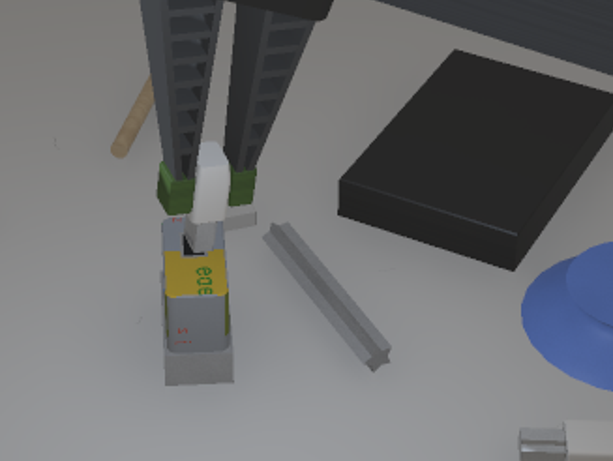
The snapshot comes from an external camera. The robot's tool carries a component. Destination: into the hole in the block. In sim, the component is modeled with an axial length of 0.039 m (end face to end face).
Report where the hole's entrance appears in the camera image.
(193, 244)
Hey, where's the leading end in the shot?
(197, 242)
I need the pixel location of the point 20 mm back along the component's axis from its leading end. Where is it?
(203, 197)
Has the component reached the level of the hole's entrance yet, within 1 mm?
yes
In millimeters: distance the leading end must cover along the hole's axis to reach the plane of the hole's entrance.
0.8 mm
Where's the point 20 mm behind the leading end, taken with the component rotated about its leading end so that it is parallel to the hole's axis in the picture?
(196, 197)
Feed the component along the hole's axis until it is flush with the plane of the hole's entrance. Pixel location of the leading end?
(197, 244)
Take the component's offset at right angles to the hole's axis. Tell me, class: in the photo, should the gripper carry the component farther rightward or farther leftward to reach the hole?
It should carry it farther leftward.
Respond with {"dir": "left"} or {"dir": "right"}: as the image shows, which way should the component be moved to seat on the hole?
{"dir": "left"}
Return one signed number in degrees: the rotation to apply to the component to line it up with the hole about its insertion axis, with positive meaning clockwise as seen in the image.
16
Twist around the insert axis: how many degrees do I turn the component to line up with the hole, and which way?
16°, clockwise
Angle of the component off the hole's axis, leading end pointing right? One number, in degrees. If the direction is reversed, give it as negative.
-7
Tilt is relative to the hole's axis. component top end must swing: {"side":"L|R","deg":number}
{"side":"L","deg":7}
